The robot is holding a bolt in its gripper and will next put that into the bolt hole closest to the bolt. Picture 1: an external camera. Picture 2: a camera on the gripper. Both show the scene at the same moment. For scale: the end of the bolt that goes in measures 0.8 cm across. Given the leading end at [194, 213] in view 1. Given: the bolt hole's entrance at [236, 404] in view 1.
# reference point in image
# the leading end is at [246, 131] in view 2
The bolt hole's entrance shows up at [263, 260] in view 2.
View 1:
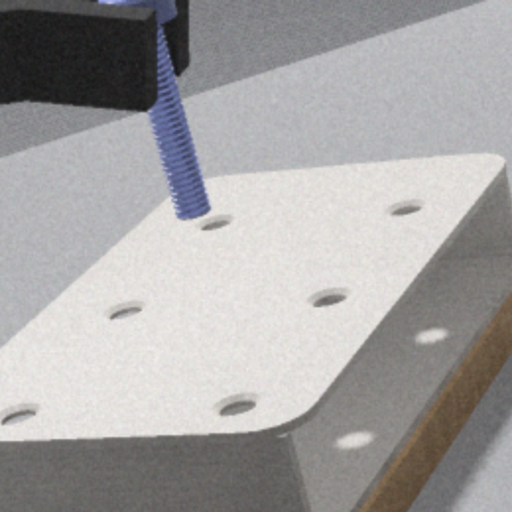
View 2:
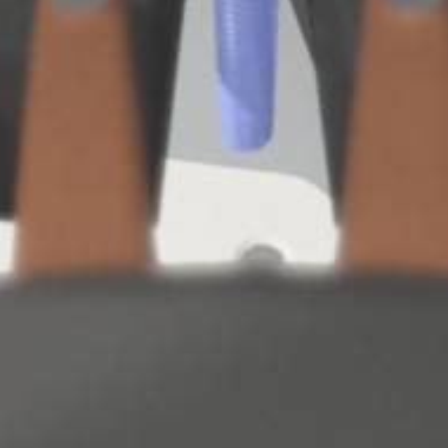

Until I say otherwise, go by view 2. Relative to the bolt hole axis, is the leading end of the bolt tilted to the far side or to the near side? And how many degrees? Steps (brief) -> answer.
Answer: If it were straight, the bolt would be seen about 33° from end-on
It's seen about 33° from end-on
Its tail end leans 33 - 33 = 0°
So: 0°
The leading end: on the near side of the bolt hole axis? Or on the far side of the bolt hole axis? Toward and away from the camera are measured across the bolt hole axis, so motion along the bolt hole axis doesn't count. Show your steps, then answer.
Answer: View 2: leading end at [246, 131], bolt hole at [263, 260]
View 1: leading end at [194, 213], bolt hole at [236, 404]
Let g be the gap along the axis, d the offset away from view 2's camera, and s the offset to the right in view 2
s ≈ -3.3 mm
In view 2 it looks 19.0 mm out along the axis: 0.41 g + 0.91 d + 0.02 s = 19.0
In view 1 it looks 41.2 mm out along the axis: 0.92 g - 0.15 d - 0.36 s = 41.2
Solving: g = 43.7 mm, d = 1.3 mm
So: Far side
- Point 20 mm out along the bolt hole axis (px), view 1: [213, 321]
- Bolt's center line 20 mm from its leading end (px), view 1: [169, 123]
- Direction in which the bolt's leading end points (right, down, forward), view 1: [0.20, 0.85, 0.49]
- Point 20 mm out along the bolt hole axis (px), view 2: [265, 212]
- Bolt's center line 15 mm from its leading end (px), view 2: [246, 69]
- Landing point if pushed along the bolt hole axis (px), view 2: [246, 255]
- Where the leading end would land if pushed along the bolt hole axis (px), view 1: [245, 397]
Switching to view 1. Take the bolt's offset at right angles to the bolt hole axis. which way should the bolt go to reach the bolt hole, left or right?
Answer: left
